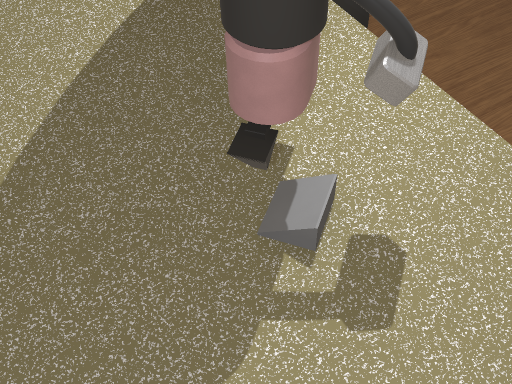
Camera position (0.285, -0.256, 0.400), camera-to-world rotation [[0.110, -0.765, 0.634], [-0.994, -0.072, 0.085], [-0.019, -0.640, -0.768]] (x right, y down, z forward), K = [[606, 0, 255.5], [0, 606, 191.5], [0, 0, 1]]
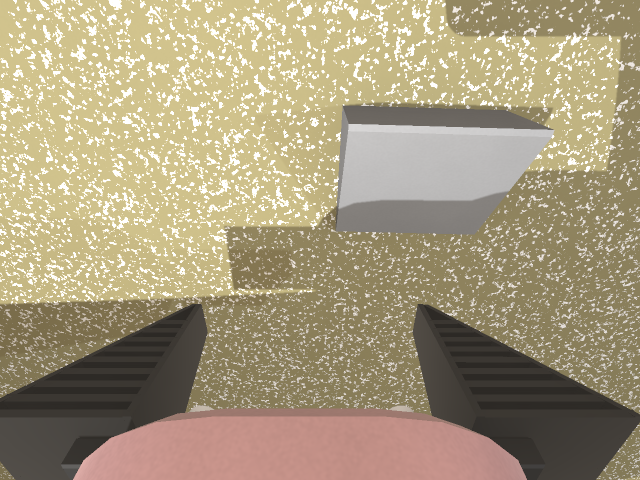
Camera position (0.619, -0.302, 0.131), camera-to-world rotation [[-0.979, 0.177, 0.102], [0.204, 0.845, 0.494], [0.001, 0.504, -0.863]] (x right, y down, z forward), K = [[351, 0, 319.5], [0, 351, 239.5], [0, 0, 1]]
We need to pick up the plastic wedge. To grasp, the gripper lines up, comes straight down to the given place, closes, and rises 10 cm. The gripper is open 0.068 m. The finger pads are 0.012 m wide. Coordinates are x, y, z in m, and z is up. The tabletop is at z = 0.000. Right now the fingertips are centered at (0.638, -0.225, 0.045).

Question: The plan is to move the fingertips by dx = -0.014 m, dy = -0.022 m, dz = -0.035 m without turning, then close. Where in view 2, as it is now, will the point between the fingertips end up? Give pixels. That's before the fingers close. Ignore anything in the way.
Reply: (334, 204)

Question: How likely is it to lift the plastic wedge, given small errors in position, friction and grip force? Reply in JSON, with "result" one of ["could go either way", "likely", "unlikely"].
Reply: {"result": "unlikely"}

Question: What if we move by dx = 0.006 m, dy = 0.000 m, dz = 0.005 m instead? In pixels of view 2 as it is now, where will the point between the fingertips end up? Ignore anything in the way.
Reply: (290, 333)

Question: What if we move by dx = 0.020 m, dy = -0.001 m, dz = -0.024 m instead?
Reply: (260, 281)

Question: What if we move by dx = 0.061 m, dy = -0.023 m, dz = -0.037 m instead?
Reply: (150, 236)

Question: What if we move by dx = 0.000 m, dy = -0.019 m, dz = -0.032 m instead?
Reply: (300, 221)

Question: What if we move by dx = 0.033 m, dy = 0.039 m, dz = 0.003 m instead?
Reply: (247, 412)

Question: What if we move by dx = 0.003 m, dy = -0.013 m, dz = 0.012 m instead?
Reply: (289, 315)

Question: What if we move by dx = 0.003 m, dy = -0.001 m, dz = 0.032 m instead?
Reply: (293, 408)

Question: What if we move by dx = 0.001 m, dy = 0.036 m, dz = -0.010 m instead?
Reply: (329, 369)
